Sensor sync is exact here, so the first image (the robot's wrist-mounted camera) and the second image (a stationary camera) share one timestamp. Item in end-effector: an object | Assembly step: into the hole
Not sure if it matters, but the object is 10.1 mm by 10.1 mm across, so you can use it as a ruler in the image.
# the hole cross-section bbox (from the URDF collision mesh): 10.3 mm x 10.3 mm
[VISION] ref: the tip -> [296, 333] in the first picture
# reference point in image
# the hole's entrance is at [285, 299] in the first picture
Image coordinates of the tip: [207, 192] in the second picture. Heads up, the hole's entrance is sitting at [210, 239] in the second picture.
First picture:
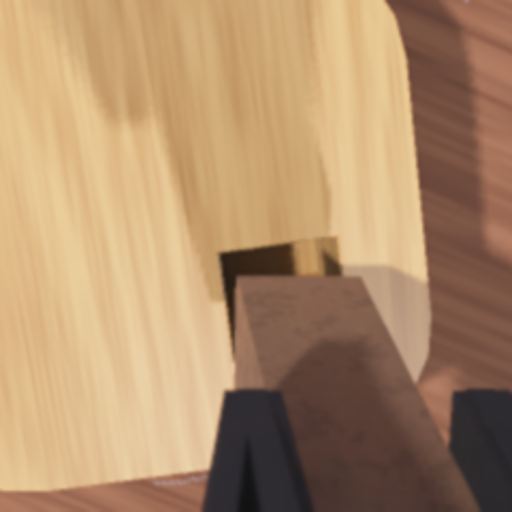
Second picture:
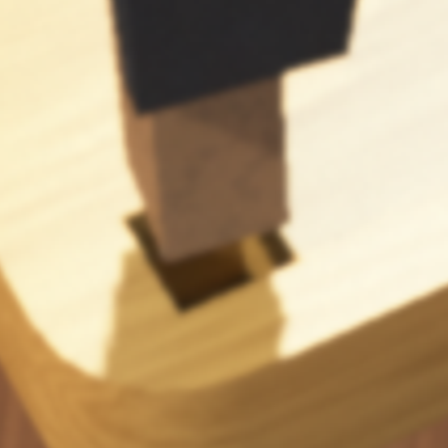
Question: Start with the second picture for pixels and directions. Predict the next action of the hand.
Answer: Twist the object 9° anticlockwise, as seen from its rear end. Then guide it straight in.
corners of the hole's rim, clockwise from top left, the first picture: [219, 253], [337, 237], [349, 345], [234, 360]
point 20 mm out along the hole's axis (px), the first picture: [330, 434]
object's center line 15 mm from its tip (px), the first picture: [333, 442]
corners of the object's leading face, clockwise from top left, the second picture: [124, 161], [248, 125], [291, 224], [165, 262]
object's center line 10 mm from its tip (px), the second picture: [201, 113]
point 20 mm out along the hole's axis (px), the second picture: [197, 81]
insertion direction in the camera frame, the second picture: [0.02, 0.60, 0.80]
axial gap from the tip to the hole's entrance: 6.1 mm
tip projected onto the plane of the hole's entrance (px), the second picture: [211, 238]
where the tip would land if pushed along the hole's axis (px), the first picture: [285, 299]

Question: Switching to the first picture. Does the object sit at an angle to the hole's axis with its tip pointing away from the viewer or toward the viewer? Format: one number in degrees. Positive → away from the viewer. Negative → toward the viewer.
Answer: 0

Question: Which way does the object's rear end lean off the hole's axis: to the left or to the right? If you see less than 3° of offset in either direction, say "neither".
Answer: neither
